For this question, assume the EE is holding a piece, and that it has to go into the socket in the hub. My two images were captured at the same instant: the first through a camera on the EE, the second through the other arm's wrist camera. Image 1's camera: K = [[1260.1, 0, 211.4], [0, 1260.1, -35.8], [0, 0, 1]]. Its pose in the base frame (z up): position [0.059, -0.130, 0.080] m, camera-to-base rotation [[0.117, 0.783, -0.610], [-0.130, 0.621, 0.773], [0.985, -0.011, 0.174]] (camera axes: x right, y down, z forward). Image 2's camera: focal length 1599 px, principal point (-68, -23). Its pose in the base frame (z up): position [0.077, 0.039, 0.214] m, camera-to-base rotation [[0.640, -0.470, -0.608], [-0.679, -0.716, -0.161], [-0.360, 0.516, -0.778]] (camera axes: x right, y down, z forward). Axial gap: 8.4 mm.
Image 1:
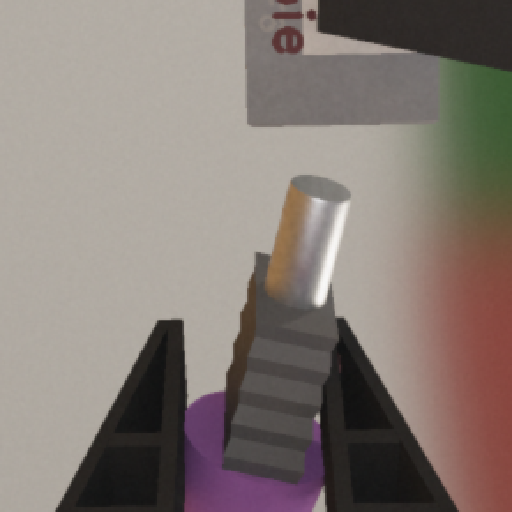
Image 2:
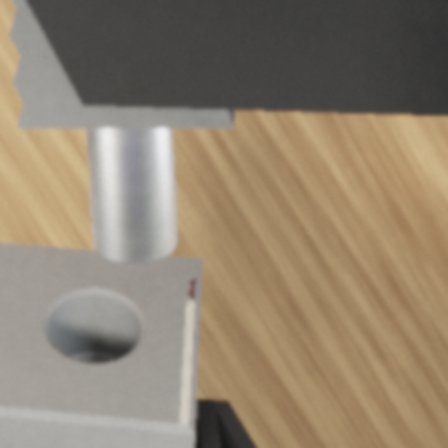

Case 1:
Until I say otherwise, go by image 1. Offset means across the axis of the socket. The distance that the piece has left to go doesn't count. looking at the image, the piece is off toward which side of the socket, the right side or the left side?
the left side
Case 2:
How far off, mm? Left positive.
1.5 mm
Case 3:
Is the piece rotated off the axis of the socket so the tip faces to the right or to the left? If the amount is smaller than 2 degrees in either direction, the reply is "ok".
right
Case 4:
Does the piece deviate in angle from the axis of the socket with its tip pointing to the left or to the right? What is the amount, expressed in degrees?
right, 14 degrees
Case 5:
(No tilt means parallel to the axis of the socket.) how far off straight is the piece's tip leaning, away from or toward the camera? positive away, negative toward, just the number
-3°
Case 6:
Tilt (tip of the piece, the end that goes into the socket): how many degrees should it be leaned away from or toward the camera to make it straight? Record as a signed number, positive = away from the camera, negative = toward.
3°
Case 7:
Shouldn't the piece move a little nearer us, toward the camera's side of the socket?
No
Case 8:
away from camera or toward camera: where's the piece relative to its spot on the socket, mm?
toward camera, 3.4 mm
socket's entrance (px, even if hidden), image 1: (333, 105)
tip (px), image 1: (321, 187)
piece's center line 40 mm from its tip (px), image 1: (242, 502)
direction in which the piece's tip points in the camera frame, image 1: [0.21, -0.95, -0.21]
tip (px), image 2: (135, 243)
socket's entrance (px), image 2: (94, 325)
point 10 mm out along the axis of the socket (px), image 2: (94, 240)
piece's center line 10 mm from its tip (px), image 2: (129, 135)
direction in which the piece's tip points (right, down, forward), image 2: [0.09, 0.93, 0.35]
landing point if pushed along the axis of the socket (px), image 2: (134, 313)
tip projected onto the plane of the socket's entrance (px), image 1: (320, 113)
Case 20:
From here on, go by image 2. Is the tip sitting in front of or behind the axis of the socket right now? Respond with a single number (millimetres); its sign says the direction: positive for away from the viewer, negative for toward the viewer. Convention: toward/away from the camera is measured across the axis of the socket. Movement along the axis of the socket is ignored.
1.5
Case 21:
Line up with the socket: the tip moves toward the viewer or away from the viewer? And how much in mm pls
toward, 1.5 mm
